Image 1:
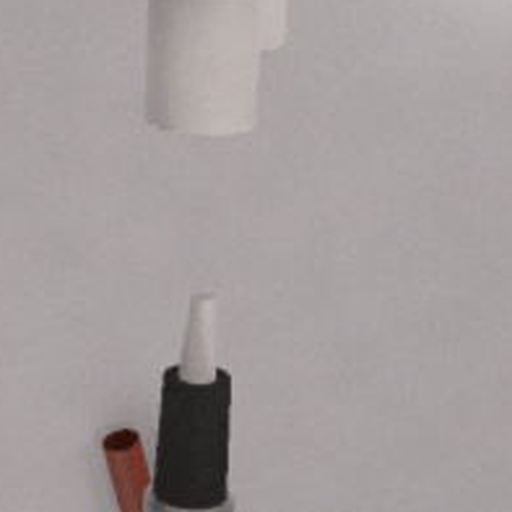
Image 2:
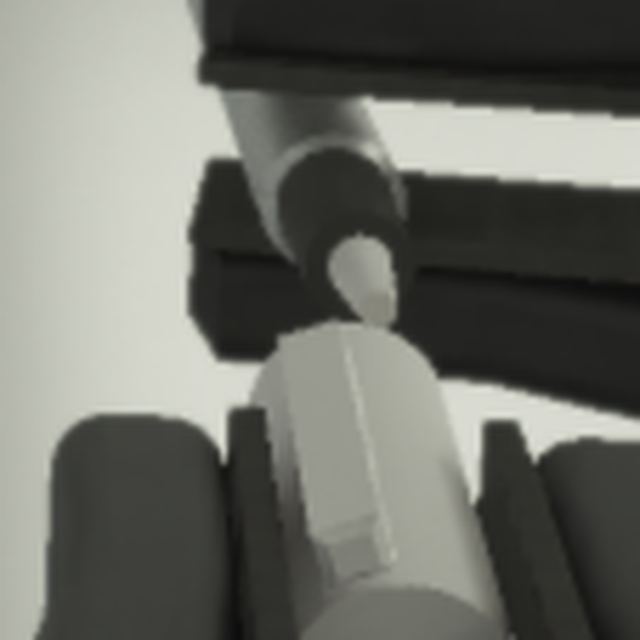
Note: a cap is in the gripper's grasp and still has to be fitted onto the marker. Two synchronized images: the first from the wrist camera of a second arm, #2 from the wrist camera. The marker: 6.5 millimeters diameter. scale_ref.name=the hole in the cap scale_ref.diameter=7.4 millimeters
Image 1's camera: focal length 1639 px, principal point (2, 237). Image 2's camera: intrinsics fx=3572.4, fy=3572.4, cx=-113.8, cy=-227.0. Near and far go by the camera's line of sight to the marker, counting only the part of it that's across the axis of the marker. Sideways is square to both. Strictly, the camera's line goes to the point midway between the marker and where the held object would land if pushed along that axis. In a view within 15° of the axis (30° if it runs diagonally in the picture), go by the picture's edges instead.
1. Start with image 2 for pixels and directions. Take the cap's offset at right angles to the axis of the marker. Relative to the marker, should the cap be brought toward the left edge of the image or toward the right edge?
It should be brought toward the right edge.
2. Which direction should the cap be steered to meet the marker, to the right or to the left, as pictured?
It should be steered to the right.
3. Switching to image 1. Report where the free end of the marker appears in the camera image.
(202, 296)
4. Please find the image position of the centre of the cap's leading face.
(199, 124)
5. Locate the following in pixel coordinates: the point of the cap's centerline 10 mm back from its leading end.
(204, 4)
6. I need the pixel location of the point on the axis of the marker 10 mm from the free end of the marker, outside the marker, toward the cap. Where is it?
(209, 182)
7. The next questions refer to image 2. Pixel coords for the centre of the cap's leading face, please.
(345, 415)
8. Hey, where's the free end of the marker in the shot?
(378, 309)
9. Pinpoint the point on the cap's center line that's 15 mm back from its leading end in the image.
(370, 539)
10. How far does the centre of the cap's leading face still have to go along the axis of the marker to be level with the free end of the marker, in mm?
14.0 mm
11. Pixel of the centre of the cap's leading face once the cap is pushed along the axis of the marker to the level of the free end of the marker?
(311, 321)
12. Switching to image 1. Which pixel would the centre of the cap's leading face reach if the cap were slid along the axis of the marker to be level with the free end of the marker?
(189, 282)
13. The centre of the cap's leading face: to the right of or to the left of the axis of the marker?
left
